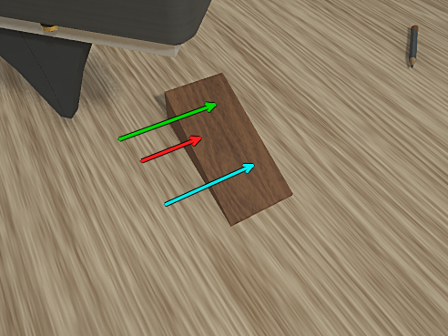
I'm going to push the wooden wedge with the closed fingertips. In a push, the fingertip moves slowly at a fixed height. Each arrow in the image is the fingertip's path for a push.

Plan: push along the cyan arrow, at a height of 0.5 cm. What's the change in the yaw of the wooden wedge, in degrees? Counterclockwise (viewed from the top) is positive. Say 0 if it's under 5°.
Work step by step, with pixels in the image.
The push goes from (165, 204) to (252, 165).
In the image, it goes mostly right.
The center of mass is at (216, 132). Projected to the push's height, it's at (215, 137).
The push's line passes below the center of mass.
Pushing right, below the center of mass, turns it counterclockwise.
Answer: 35
